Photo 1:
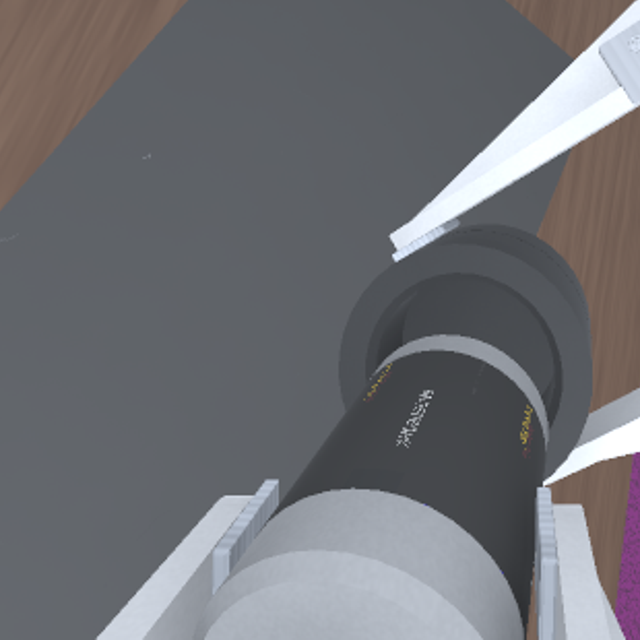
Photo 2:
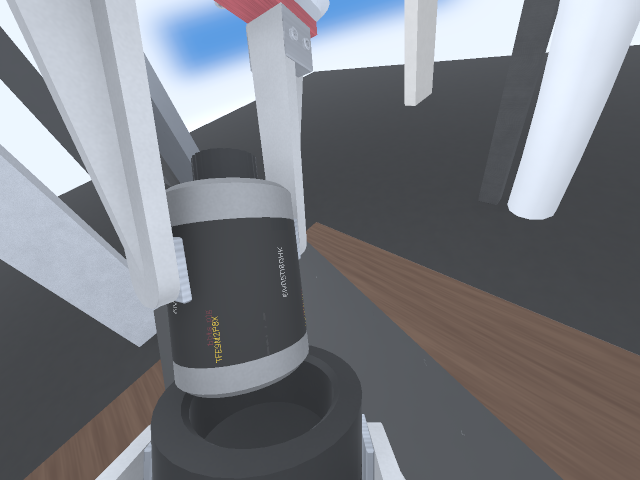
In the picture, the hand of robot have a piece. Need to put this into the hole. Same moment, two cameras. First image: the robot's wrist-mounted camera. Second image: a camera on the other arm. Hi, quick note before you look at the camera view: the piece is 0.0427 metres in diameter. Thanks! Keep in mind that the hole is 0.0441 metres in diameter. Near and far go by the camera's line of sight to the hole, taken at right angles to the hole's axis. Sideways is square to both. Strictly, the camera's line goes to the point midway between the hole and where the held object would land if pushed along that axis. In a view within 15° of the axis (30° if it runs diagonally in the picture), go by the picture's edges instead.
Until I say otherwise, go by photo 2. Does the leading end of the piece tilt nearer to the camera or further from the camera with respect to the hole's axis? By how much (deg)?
nearer, 6°
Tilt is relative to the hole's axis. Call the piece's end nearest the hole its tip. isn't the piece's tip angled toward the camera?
yes
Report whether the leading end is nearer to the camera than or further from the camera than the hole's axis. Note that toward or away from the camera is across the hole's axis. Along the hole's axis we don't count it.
further
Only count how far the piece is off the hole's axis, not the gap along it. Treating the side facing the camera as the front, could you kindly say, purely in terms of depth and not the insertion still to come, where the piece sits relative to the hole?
Behind it
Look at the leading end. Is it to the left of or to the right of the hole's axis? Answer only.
left
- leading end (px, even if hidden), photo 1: [456, 418]
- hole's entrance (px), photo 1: [461, 374]
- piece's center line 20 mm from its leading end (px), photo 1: [430, 484]
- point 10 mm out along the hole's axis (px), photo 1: [451, 392]
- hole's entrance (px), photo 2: [265, 385]
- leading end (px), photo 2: [247, 364]
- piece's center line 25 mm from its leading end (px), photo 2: [239, 290]
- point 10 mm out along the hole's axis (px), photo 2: [264, 354]
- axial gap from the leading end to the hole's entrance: 4.4 mm
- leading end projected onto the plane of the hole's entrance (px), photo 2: [247, 376]
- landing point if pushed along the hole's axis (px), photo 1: [460, 409]
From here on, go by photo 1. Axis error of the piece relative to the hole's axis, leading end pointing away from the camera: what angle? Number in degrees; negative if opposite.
-7
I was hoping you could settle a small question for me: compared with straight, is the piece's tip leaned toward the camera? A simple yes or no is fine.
Yes
